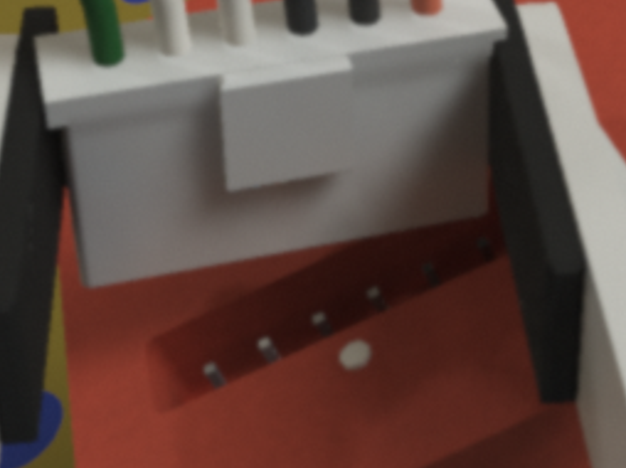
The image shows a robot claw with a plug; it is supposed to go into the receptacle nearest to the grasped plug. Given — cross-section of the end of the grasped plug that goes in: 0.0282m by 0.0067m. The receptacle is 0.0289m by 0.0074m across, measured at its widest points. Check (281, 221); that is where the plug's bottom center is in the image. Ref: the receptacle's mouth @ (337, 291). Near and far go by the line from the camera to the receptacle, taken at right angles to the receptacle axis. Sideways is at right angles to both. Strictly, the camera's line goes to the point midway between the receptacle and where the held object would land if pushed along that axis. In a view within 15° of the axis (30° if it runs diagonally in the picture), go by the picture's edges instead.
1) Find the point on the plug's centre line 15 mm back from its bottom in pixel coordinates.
(271, 44)

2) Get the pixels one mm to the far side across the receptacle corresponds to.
9.8

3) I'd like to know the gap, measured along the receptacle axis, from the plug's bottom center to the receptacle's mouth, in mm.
5 mm

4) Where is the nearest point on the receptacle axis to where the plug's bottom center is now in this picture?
(309, 241)

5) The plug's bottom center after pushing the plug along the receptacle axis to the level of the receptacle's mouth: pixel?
(310, 270)

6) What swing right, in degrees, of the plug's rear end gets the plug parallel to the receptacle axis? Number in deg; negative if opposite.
-20

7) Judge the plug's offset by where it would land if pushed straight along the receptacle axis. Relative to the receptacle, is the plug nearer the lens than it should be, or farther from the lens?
Farther

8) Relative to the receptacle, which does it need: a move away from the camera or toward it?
toward

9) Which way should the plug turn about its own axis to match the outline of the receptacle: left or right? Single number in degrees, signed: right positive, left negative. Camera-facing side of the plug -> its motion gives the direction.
-2

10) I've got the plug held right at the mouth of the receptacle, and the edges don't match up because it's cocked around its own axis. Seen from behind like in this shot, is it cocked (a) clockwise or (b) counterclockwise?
b

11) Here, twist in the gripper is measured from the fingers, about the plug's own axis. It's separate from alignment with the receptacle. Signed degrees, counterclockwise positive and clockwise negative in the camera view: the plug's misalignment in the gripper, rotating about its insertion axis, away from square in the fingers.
10°

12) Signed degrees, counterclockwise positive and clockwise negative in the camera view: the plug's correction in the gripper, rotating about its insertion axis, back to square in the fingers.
-10°

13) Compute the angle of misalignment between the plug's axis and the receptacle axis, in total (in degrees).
21 deg
